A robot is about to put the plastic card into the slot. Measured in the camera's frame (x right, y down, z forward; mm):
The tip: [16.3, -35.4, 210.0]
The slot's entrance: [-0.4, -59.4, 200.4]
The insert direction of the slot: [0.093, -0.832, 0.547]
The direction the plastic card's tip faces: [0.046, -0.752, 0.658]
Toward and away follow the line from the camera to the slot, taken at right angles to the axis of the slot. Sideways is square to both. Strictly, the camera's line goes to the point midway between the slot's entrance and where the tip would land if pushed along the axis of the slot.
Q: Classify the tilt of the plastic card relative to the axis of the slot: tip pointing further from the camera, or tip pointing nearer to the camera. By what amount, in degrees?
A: 8° further
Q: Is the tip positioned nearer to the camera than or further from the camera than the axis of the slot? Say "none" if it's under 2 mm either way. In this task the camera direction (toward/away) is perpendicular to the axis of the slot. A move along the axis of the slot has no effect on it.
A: Further
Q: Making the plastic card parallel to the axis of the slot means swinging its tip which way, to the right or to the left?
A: Right
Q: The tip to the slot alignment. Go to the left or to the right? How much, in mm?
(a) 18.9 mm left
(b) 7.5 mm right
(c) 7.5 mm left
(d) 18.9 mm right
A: a
